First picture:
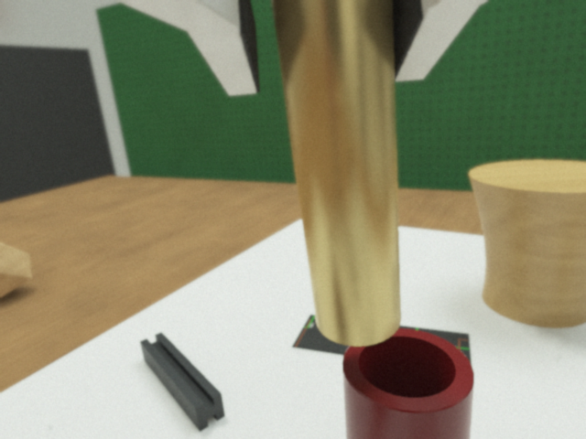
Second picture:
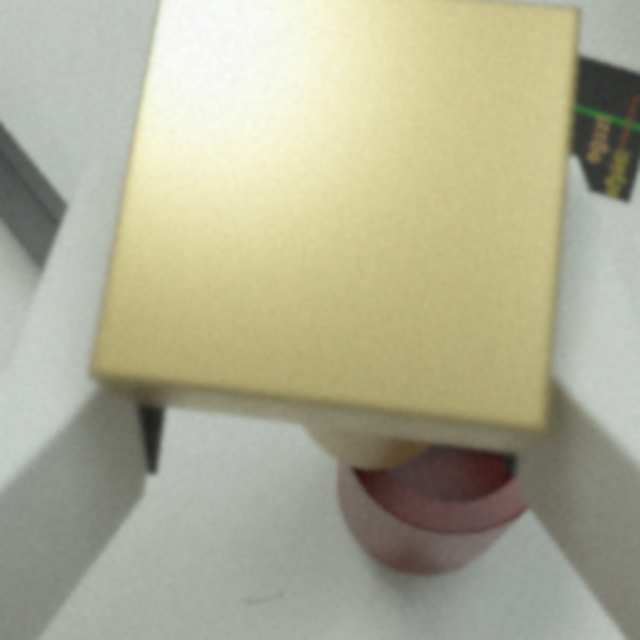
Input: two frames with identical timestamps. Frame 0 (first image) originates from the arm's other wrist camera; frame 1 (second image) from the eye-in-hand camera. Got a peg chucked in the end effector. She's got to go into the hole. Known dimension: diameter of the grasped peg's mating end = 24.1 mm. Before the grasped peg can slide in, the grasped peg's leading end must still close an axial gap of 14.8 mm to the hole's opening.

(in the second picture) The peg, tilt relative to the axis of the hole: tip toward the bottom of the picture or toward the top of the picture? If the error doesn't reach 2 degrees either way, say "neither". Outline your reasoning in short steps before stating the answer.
Tip at [373, 389]
50 mm back along its center line: [363, 327]
If it were straight, that would be at [388, 275]
The difference has a component of 50.0 px toward the bottom of the picture
At about 8.49 px/mm, that's 50.0 / 8.49 = 5.9 mm
Its rear end leans asin(5.9 / 50) = 7° that way, so its tip points toward the top of the picture
So: Up
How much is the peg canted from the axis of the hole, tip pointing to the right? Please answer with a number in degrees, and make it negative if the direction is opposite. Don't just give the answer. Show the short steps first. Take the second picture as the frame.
Tip at [373, 389]
50 mm back along its center line: [363, 327]
If it were straight, that would be at [388, 275]
The difference has a component of 24.9 px to the left
At about 8.96 px/mm, that's 24.9 / 8.96 = 2.8 mm
Its rear end leans asin(2.8 / 50) = 3° that way, so its tip points to the right
So: 3
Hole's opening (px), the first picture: [405, 363]
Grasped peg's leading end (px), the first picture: [358, 321]
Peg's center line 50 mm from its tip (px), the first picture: [344, 153]
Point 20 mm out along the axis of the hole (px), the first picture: [406, 303]
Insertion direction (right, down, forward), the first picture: [0.08, 0.95, 0.31]
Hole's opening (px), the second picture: [451, 418]
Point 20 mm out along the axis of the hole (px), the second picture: [464, 386]
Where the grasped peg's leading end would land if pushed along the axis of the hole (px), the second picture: [370, 412]
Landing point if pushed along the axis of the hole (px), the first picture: [359, 364]
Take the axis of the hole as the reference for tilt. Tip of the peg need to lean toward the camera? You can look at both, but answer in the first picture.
Yes
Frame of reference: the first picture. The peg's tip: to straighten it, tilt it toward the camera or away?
Toward, by 7°.
